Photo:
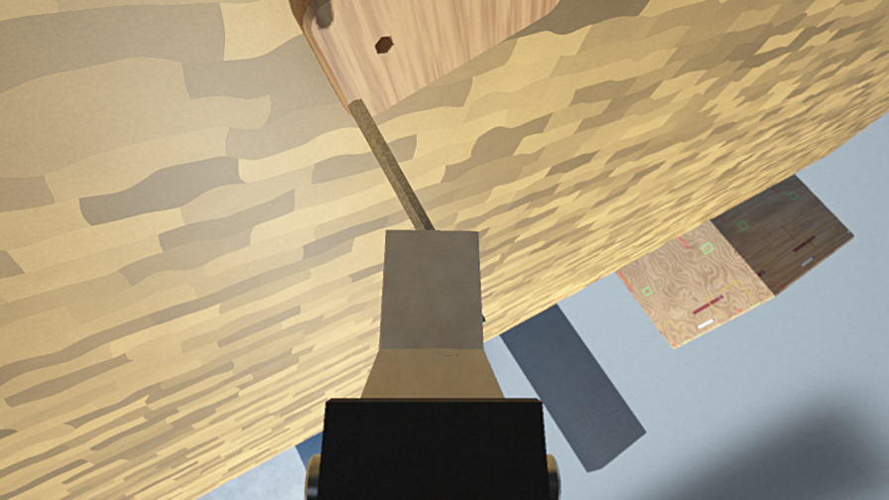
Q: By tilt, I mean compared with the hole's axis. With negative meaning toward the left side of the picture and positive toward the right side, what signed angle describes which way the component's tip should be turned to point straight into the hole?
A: -3.8°

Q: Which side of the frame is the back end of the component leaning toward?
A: Left

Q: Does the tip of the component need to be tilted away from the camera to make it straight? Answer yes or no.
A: yes

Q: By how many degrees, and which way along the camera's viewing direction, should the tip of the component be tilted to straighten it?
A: 7.4° away from the camera

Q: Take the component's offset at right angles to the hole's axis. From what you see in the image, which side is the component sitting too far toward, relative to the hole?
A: The left

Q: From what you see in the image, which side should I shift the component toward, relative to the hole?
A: The right

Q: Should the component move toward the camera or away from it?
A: away

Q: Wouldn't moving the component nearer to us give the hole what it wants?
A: No

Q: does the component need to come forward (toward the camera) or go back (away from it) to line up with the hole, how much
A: back, 3.6 mm
